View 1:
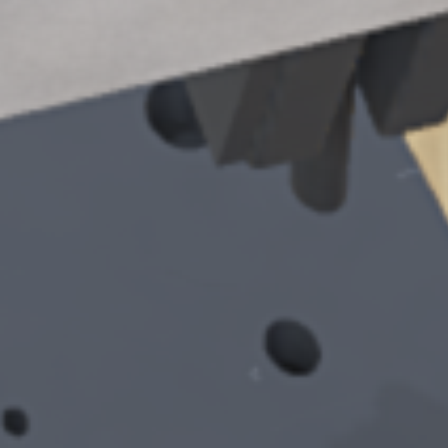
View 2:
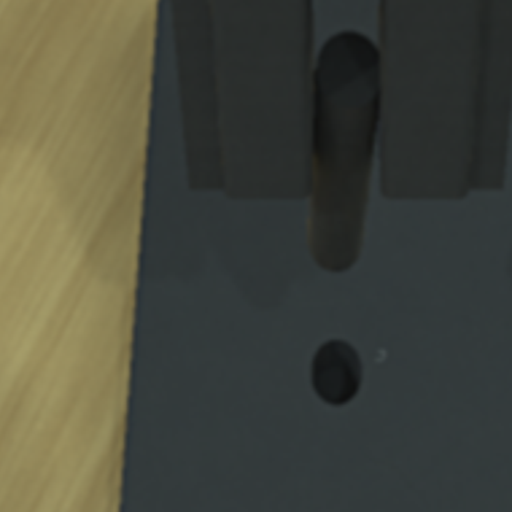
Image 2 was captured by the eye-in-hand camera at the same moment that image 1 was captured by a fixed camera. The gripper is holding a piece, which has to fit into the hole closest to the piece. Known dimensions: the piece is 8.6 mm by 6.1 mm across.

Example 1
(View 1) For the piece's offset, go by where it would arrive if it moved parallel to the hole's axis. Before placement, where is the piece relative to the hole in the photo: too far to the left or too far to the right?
It's too far to the right.
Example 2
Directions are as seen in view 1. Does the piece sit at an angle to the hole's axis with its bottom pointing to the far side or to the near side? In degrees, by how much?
1° to the far side
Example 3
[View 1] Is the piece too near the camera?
Yes
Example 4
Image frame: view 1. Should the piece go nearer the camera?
No
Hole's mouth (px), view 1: (292, 347)
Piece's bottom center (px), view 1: (318, 184)
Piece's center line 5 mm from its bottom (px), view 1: (320, 156)
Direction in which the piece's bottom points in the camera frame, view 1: [0.07, 0.60, 0.80]
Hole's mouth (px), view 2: (336, 372)
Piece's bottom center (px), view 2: (335, 236)
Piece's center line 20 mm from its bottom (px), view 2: (344, 134)
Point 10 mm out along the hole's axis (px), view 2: (337, 337)
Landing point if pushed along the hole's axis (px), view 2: (331, 362)
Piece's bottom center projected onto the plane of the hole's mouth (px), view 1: (300, 354)
